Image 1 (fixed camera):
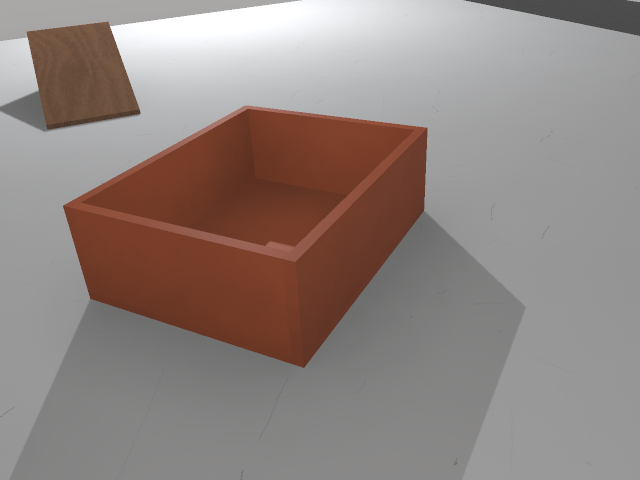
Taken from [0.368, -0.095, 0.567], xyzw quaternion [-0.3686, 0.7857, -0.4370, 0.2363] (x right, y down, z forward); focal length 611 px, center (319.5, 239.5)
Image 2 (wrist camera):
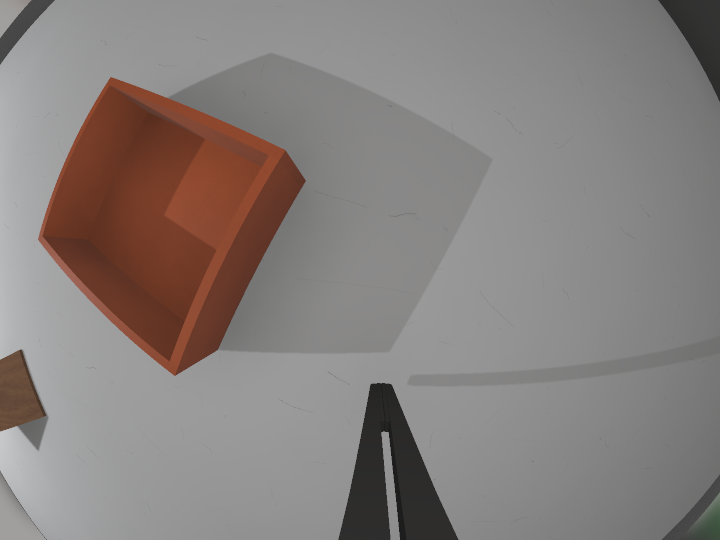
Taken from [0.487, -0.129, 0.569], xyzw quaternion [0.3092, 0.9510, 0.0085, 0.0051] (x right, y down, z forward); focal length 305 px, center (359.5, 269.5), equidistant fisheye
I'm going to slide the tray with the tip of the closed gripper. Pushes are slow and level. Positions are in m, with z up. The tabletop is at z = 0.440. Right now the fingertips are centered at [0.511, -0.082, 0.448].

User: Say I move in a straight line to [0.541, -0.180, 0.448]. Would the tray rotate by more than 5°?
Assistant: No
